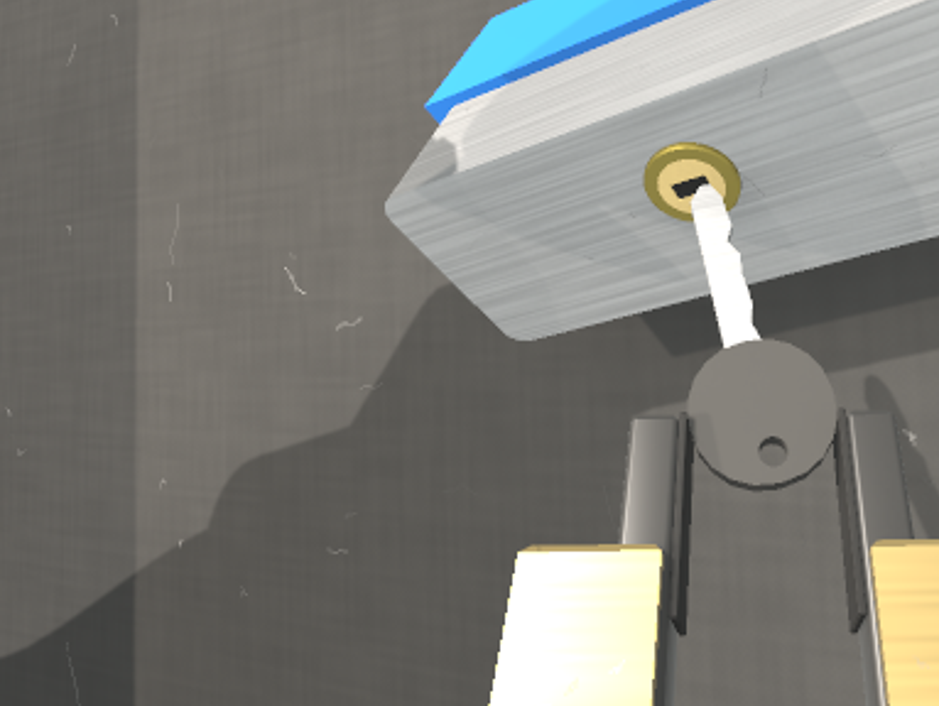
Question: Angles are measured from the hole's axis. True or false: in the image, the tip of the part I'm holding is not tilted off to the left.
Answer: False

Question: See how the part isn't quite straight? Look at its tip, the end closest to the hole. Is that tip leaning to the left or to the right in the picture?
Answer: Left

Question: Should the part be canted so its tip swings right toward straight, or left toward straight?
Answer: Right

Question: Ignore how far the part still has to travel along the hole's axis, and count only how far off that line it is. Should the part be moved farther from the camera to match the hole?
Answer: Yes

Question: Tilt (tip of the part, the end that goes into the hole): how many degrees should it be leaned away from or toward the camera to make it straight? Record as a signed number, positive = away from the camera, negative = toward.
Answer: 11°

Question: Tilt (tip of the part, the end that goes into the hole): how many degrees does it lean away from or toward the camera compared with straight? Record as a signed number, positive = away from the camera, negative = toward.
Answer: -11°

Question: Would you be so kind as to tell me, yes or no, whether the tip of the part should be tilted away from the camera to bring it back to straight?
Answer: Yes

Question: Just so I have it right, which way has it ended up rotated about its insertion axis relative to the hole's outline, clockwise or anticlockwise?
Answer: Clockwise

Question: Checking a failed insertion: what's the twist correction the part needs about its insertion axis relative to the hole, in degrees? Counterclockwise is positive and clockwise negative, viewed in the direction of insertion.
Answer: 22°

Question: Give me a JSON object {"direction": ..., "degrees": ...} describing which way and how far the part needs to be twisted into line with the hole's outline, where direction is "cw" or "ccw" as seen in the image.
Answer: {"direction": "ccw", "degrees": 22}

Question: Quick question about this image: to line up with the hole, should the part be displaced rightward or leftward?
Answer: It should be displaced leftward.

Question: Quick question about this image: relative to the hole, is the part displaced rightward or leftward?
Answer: It's displaced rightward.

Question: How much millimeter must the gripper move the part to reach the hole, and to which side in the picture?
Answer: 2 mm to the left
